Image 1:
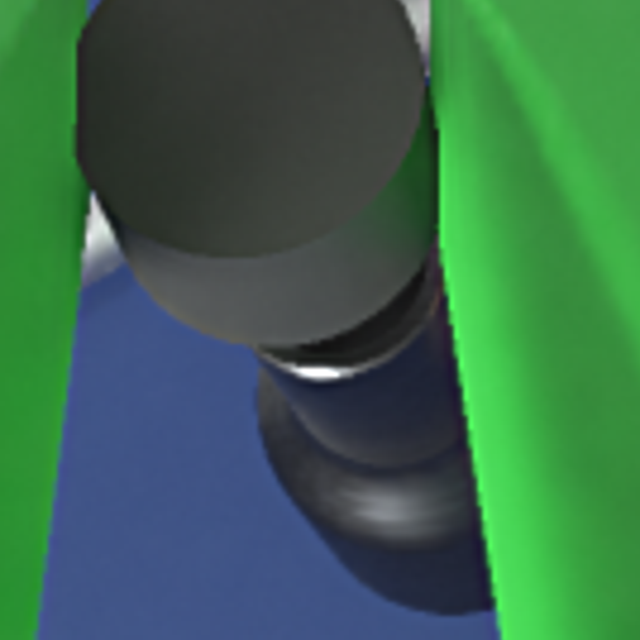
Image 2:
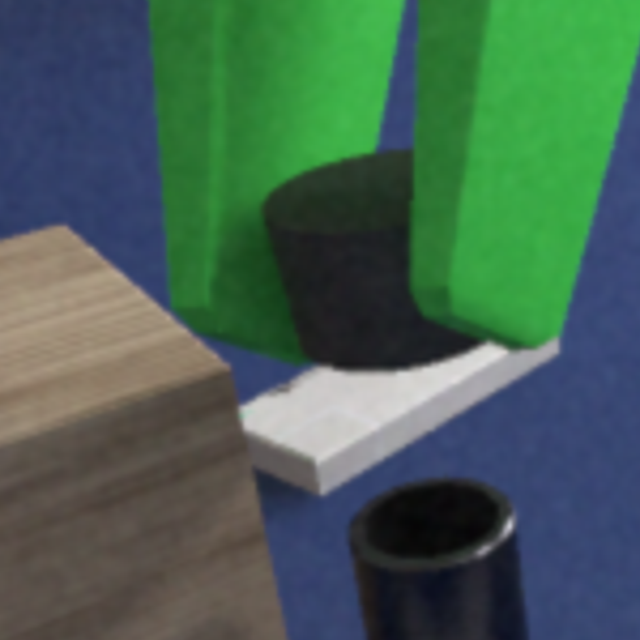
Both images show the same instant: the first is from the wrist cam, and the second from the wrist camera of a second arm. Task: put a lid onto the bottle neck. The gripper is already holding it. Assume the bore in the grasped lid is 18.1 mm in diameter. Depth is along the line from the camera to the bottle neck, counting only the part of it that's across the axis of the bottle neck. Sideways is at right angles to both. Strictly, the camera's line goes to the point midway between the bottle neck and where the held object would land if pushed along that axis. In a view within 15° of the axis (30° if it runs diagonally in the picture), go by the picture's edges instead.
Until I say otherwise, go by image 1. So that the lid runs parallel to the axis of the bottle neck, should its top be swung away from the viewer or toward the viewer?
away

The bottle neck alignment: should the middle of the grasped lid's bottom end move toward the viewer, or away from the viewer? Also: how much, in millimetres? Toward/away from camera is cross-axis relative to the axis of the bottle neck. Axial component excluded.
3.8 mm away

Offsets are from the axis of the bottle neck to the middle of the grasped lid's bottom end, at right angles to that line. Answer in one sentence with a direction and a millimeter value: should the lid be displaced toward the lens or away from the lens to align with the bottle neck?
It should be displaced 3.8 mm away from the lens.

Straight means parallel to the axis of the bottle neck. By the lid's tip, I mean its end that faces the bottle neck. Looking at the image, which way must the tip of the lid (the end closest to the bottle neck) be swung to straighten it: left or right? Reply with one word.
right

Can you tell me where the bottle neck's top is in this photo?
(332, 259)

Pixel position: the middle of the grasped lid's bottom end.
(277, 185)

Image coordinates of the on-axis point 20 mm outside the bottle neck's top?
(261, 144)

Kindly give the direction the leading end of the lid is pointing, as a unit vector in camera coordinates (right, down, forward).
[0.17, 0.55, 0.82]

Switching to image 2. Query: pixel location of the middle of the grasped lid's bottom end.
(412, 324)

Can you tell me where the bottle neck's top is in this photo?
(431, 519)

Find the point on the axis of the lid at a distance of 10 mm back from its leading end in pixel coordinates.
(390, 233)

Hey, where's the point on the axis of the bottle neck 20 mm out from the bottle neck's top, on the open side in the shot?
(408, 355)

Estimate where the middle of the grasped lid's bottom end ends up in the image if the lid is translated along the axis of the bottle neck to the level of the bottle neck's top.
(437, 498)

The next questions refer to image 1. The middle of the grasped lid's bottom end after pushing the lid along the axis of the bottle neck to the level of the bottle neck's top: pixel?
(353, 306)

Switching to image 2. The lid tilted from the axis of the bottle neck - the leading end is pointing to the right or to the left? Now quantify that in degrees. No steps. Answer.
4.8° right

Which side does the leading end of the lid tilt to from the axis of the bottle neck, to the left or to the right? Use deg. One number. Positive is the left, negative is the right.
-4.8
